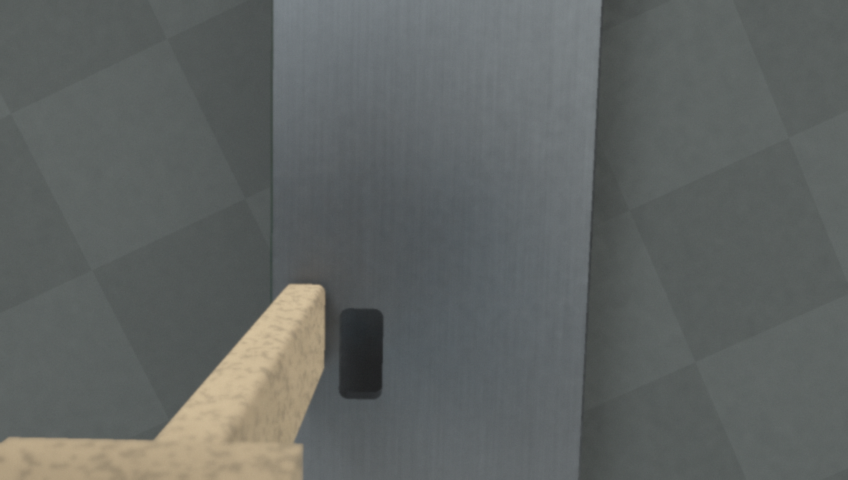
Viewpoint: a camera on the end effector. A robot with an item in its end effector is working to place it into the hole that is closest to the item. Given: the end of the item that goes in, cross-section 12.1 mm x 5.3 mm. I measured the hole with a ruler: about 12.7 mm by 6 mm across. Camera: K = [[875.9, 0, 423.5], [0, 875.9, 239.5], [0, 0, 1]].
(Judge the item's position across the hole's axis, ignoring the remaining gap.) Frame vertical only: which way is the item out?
Toward the top
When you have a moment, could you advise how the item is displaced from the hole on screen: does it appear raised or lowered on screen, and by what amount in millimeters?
Raised, 4 mm
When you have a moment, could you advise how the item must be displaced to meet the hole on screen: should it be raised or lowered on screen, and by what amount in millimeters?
Lowered, 4 mm
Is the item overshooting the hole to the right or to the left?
left
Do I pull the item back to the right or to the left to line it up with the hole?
right
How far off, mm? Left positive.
7 mm
